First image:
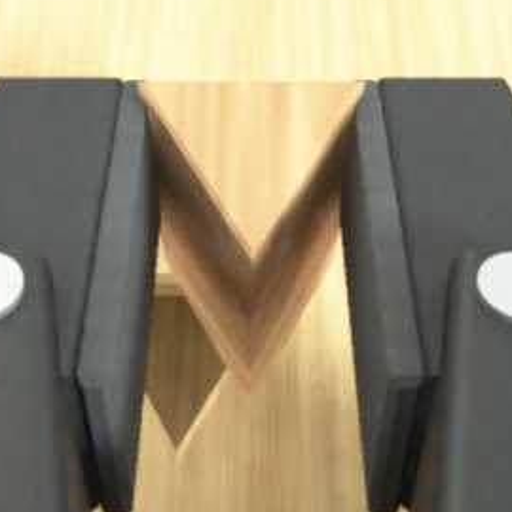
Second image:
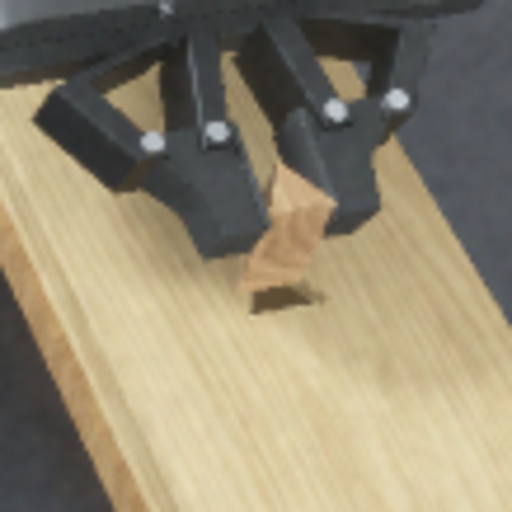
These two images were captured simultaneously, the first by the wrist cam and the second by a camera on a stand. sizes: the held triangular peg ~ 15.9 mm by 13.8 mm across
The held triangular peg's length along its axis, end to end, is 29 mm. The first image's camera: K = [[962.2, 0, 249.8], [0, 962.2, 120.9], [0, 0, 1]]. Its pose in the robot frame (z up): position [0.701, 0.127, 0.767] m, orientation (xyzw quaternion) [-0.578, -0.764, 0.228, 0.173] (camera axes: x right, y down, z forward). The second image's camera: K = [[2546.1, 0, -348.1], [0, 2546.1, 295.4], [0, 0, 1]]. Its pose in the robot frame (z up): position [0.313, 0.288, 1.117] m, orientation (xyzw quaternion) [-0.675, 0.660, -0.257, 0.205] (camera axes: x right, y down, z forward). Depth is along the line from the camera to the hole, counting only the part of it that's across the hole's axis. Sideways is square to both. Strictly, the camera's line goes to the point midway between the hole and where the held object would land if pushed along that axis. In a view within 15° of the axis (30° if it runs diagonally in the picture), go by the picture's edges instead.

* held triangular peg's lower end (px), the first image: (249, 306)
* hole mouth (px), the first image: (180, 332)
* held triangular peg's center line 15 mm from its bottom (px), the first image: (250, 229)
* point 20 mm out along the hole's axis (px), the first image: (165, 241)
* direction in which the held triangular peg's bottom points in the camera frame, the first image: [-0.01, 0.56, 0.83]
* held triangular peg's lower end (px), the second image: (259, 272)
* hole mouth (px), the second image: (278, 286)
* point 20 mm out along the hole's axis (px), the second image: (303, 230)
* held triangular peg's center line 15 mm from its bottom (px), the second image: (278, 230)
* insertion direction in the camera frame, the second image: [-0.08, 0.62, 0.78]
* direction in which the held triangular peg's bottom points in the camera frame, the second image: [-0.08, 0.60, 0.80]
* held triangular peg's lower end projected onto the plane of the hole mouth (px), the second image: (251, 291)
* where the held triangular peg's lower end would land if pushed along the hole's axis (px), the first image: (249, 333)
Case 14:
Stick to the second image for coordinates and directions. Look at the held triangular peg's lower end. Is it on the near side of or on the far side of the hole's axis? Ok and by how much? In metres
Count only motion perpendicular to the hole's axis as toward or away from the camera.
0.004 m to the near side
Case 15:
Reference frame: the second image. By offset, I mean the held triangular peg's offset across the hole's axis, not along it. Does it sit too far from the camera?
No.
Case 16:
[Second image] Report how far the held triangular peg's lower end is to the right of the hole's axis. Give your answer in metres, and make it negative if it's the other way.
-0.005
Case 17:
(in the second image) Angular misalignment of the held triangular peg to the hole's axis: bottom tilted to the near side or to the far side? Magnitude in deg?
1° to the far side
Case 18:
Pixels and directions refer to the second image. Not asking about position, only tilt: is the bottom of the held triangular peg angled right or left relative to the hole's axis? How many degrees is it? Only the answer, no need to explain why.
0°
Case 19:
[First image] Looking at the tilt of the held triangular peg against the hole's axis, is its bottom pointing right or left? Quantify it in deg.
0°
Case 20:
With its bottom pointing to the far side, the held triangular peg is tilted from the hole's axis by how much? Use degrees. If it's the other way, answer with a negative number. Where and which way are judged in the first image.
-1
